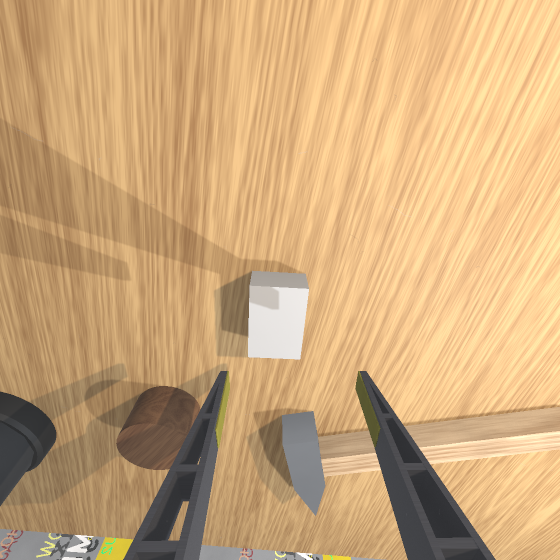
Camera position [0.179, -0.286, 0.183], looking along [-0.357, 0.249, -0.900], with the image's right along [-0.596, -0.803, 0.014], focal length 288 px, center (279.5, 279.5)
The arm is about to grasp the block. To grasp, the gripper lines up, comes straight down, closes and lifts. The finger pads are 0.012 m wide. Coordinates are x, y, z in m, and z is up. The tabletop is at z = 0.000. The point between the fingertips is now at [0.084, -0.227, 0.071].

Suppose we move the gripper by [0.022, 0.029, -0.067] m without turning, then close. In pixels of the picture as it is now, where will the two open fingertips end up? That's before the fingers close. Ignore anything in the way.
[192, 310] and [283, 311]

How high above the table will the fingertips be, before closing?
0.005 m

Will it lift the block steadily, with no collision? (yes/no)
no

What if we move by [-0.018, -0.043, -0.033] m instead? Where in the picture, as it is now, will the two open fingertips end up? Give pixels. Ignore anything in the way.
[311, 324] and [419, 324]

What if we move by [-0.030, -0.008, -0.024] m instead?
[276, 374] and [381, 374]

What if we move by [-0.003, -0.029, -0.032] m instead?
[278, 320] and [387, 320]
